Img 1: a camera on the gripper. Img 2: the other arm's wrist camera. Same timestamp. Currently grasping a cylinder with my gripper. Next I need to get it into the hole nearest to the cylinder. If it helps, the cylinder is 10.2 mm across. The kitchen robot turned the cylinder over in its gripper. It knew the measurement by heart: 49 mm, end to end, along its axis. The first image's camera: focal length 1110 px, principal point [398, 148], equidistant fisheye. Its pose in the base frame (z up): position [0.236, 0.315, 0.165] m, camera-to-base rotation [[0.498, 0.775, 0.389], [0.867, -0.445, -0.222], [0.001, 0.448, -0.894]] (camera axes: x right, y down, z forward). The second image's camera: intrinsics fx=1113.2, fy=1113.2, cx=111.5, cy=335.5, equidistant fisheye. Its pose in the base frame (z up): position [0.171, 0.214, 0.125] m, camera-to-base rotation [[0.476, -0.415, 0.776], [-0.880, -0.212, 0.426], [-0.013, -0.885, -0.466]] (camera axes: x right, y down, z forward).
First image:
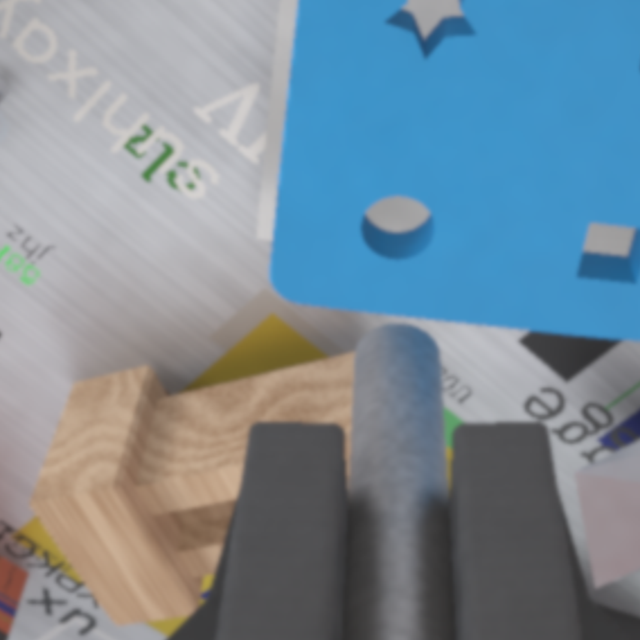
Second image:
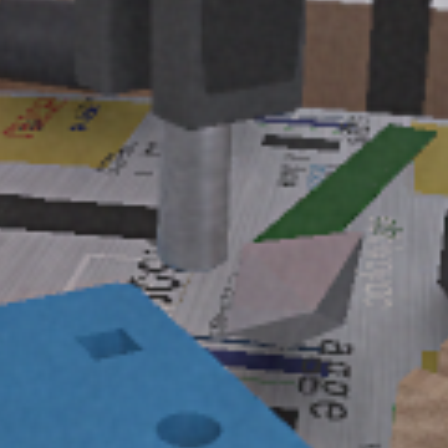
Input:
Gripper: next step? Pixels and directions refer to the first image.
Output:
It's lined up and straight, so push it straight in.
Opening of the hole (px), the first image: [397, 228]
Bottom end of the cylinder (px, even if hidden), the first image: [397, 354]
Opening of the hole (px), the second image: [188, 429]
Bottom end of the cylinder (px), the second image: [192, 258]
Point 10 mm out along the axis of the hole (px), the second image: [190, 374]
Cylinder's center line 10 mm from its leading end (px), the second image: [193, 194]
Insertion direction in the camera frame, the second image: [0.01, 0.88, 0.47]
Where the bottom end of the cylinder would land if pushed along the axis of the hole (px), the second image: [188, 429]
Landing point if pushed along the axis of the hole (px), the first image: [397, 228]
